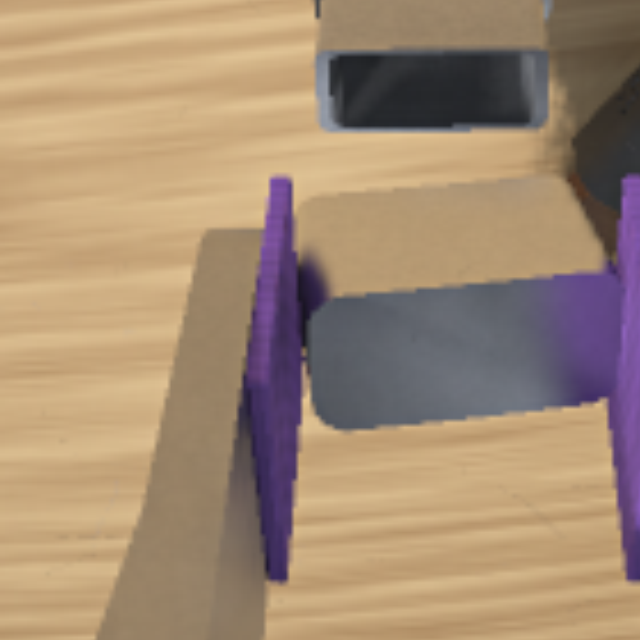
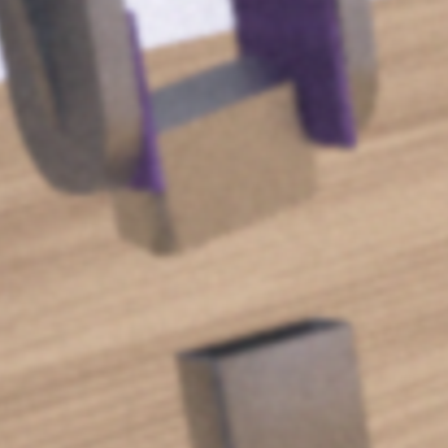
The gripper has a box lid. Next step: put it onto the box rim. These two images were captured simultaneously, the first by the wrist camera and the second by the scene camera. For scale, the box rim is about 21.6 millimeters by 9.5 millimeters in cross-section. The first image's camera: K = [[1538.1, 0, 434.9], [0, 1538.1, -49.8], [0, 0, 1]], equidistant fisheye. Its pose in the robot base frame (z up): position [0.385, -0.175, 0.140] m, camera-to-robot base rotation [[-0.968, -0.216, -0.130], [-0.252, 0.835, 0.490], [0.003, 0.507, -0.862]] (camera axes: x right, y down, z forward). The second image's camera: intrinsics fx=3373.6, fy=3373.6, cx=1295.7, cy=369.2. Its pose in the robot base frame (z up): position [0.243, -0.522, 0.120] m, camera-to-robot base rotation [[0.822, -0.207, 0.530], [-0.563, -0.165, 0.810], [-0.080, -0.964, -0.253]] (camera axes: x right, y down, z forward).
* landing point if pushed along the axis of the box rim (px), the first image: (434, 135)
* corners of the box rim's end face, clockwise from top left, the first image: (313, 49), (549, 47), (547, 130), (318, 132)
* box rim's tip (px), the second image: (264, 338)
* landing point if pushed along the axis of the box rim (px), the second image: (240, 334)
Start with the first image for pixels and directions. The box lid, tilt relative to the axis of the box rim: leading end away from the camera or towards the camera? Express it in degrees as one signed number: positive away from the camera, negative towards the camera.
11
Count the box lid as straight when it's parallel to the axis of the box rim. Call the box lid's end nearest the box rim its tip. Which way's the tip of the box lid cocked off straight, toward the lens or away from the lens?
Away
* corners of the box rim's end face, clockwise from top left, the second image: (169, 354), (314, 315), (356, 322), (211, 362)
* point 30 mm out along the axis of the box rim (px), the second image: (227, 109)
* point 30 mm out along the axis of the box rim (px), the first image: (432, 316)
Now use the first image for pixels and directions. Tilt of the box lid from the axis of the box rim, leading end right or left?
left
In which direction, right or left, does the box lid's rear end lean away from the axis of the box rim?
right
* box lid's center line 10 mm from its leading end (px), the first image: (455, 309)
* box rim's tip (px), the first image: (432, 91)
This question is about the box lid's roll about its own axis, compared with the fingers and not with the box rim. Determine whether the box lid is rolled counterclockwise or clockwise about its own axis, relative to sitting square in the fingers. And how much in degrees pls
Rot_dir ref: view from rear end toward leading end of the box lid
1° counterclockwise
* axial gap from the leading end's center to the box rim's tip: 16.1 mm
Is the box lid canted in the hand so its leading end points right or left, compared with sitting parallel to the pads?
left
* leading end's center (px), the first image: (435, 248)
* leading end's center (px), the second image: (220, 213)
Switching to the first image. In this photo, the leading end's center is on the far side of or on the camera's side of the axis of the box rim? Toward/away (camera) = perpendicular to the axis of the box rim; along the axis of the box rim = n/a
far side
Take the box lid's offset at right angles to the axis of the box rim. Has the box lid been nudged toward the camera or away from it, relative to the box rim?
Away from it
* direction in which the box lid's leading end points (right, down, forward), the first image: [-0.16, -0.32, 0.93]
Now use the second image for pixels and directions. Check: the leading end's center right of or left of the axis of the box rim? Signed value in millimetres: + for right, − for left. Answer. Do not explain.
-2.8
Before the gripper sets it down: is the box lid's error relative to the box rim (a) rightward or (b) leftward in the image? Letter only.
b
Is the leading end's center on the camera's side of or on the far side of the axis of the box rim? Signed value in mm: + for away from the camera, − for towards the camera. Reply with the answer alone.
4.3
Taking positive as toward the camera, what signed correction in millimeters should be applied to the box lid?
+4.3 mm
